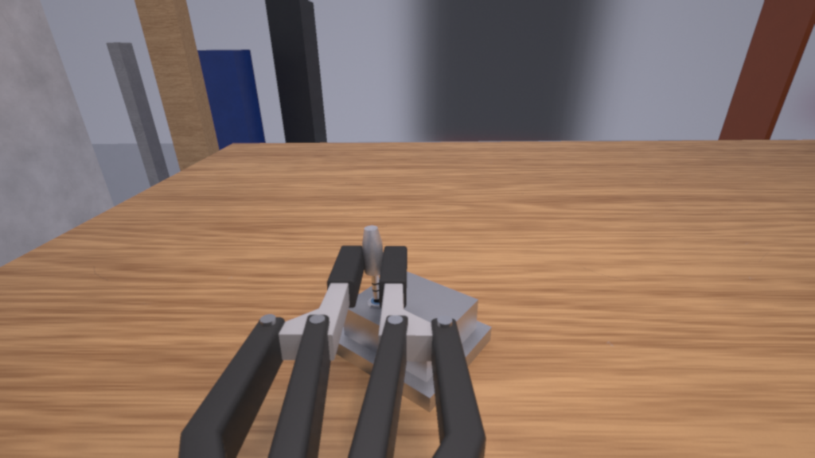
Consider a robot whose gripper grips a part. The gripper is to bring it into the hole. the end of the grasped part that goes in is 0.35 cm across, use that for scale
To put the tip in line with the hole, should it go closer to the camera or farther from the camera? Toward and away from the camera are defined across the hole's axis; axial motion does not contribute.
farther
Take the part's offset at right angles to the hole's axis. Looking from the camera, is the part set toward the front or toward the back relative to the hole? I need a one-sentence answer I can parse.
It is set toward the front.
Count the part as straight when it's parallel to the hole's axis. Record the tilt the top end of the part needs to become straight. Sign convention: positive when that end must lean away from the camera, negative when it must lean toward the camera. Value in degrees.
-3°
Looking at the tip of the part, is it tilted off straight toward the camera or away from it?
Toward
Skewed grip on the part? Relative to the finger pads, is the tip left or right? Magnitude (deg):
right, 3°
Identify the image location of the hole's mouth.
[377, 300]
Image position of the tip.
[376, 297]
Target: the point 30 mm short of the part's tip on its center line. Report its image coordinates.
[371, 238]
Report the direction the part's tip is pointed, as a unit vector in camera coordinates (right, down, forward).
[0.04, 0.93, 0.38]
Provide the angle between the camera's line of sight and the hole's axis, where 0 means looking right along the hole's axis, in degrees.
54°
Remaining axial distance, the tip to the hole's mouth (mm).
3 mm
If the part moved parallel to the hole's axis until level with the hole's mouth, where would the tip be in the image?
[377, 303]
